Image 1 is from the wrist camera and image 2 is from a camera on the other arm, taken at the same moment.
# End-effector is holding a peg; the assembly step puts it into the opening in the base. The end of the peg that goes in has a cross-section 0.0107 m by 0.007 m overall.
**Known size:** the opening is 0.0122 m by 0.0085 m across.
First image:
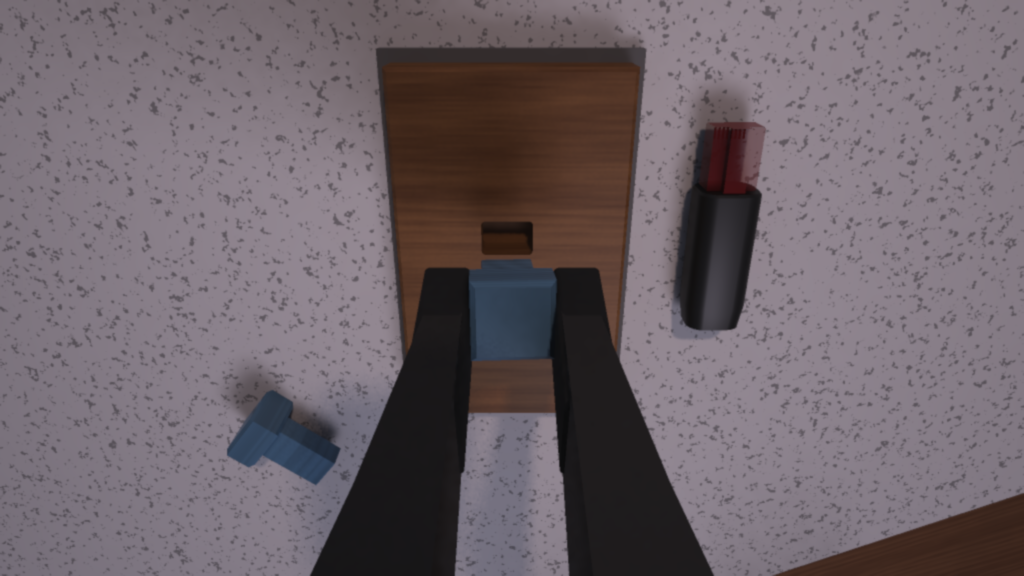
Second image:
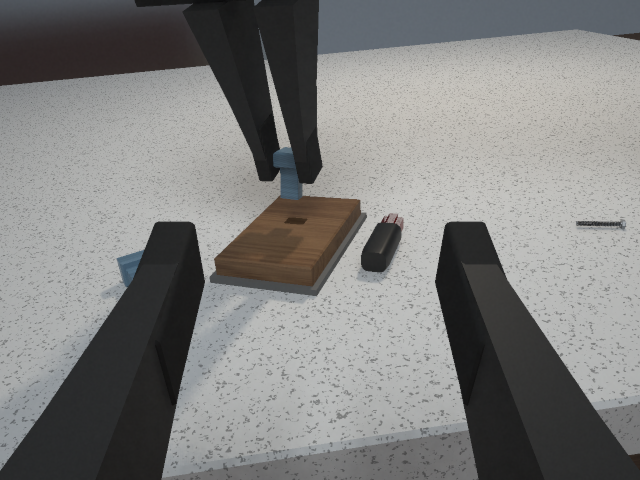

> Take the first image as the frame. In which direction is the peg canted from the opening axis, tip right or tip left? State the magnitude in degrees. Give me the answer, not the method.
Left, 3°
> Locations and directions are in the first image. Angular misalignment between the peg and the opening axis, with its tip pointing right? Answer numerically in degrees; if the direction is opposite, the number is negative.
-3
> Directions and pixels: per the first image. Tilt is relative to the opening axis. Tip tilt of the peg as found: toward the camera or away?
As found, the tip is tilted 6° away from the camera.
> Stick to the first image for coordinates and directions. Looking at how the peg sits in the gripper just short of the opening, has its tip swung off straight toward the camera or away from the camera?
Its tip has swung 6° away from the camera.
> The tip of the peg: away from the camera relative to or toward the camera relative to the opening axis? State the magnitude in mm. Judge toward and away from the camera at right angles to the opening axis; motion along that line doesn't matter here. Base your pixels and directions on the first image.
Away, 2.4 mm
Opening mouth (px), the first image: (507,238)
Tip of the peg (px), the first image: (506,275)
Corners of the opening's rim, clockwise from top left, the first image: (480,221), (533,221), (532,255), (481,255)
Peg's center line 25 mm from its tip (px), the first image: (512,318)
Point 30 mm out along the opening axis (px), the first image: (506,293)
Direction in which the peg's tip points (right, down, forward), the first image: [-0.05, -0.33, 0.94]
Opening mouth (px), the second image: (295,220)
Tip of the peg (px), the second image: (291,197)
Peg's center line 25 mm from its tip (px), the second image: (291,154)
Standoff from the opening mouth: 15.9 mm
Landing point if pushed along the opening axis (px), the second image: (294,222)
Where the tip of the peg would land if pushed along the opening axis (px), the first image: (506,248)
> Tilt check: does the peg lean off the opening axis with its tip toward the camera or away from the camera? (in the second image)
Toward
